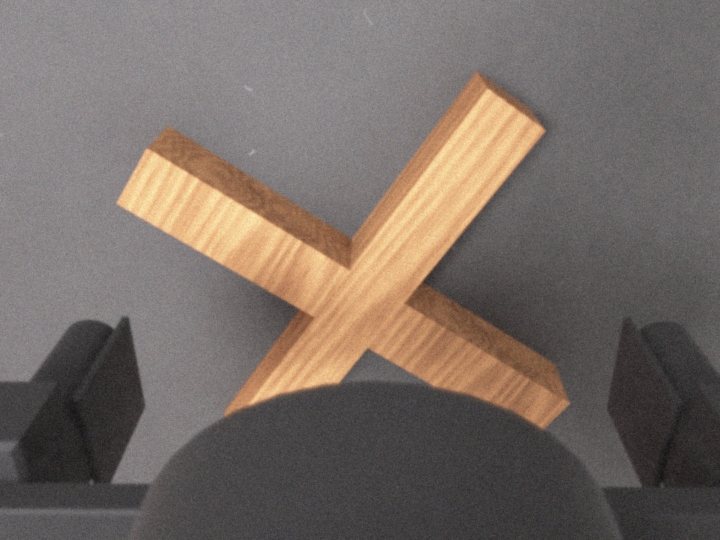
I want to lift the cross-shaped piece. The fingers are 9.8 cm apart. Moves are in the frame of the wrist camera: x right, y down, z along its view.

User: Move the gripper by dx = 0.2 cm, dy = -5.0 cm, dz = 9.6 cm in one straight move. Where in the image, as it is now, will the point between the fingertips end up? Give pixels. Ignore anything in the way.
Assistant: [374, 179]

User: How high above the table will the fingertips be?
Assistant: -1.2 cm

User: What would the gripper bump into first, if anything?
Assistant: The cross-shaped piece
